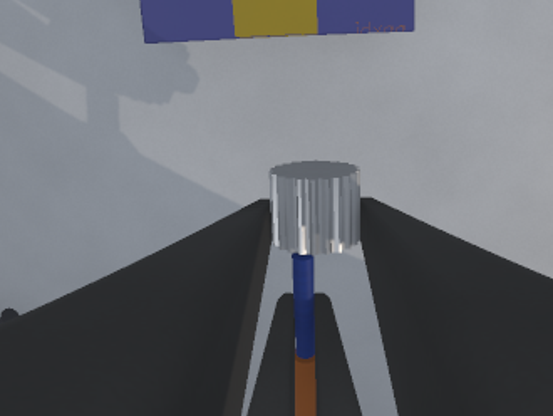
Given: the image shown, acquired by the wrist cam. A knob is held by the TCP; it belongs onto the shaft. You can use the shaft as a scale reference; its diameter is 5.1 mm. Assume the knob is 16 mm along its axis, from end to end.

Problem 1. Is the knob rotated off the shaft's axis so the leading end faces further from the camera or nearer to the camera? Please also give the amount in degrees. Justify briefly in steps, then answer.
If it were straight, the knob would be seen about 58° from end-on
It's seen about 70° from end-on
Its back end leans 70 - 58 = 12° further from the camera, so its leading end points nearer to the camera
Final answer: 12° nearer

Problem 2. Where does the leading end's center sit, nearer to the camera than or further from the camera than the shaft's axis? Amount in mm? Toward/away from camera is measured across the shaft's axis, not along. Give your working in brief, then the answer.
Leading end at (315, 239), shaft at (302, 252)
Gap along the axis ≈ 4.3 mm
Pushed straight on, it lands at (316, 254)
Its miss has a component of 3.1 px nearer to the camera
Scale that way ≈ 2.34 px/mm
Offset = 3.1 / 2.34 = 1.3 mm
Final answer: 1.3 mm nearer

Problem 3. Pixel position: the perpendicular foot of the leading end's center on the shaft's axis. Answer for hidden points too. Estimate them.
(302, 236)

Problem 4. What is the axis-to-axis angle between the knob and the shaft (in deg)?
11
